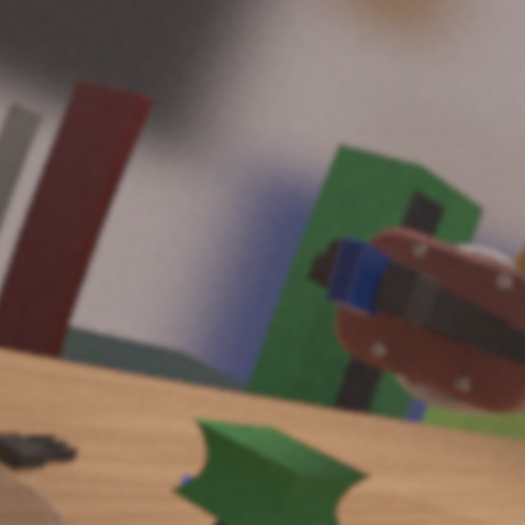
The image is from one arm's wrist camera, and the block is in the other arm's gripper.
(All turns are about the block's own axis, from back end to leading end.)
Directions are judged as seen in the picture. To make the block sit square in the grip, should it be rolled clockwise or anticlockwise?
Clockwise
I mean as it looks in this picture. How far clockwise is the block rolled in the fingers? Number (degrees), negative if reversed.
-8
